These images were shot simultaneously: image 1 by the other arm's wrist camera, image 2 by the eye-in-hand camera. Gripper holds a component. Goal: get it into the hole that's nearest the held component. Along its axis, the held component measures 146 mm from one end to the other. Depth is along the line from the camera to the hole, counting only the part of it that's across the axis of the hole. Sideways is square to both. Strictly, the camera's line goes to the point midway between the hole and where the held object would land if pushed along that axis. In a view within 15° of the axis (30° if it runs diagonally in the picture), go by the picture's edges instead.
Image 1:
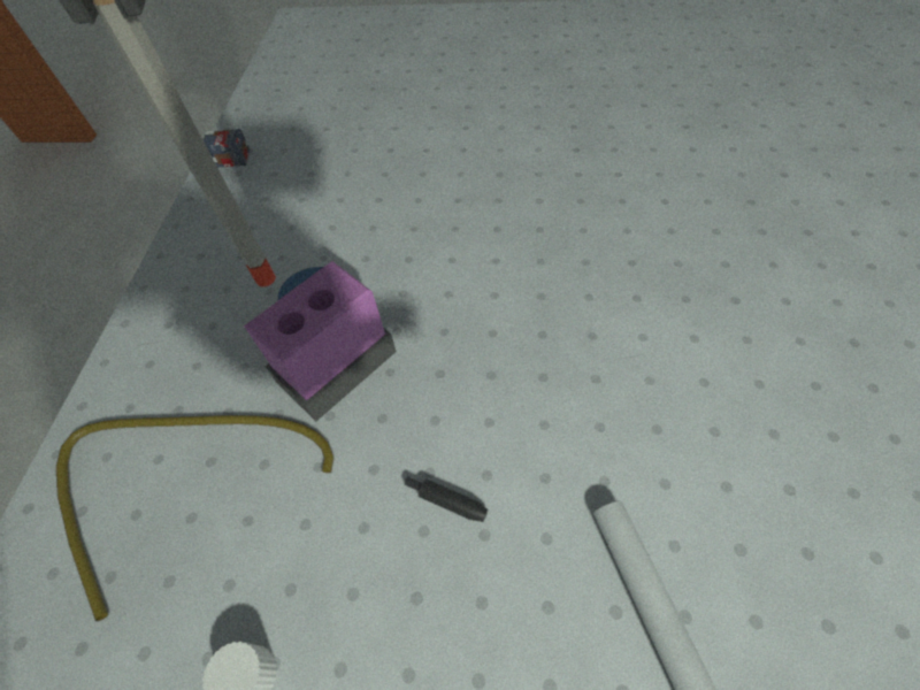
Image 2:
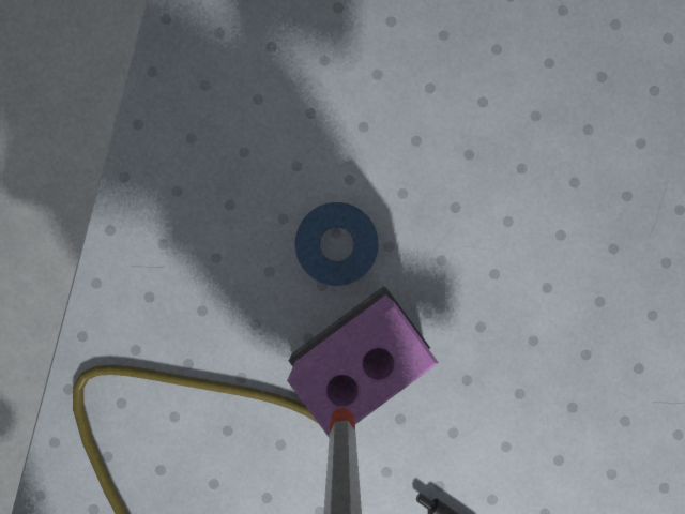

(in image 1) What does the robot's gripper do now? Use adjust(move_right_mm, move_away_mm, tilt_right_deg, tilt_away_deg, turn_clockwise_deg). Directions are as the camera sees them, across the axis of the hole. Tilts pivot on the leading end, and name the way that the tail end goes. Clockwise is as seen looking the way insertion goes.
adjust(0.6, 1.3, 0, 0, 0)
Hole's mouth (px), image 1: (290, 322)
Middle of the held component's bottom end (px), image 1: (266, 280)
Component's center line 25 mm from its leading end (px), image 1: (246, 244)
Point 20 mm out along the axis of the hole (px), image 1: (278, 299)
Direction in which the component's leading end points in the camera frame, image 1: [0.06, 0.55, 0.83]
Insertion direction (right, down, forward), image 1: [0.05, 0.55, 0.83]
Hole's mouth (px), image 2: (342, 391)
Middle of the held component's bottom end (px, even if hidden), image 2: (342, 419)
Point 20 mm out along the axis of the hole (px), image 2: (342, 403)
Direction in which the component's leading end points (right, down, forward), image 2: [0.00, 0.00, 1.00]
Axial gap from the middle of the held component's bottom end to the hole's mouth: 36.4 mm
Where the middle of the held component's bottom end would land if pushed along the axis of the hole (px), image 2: (342, 394)
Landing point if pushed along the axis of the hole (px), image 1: (290, 324)
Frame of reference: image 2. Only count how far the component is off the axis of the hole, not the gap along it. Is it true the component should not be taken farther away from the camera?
Yes
